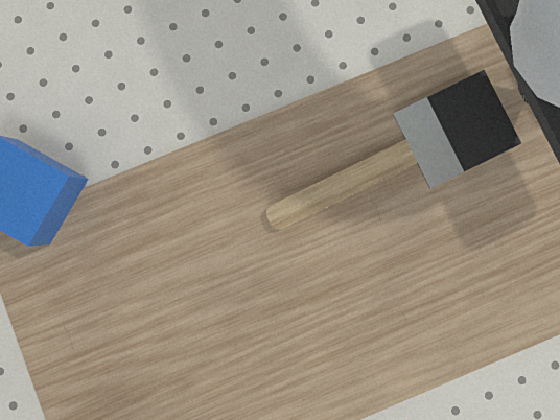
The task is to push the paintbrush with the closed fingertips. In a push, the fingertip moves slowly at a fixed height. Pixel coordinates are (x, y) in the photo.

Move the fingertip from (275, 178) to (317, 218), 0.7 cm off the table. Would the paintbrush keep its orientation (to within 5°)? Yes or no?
No
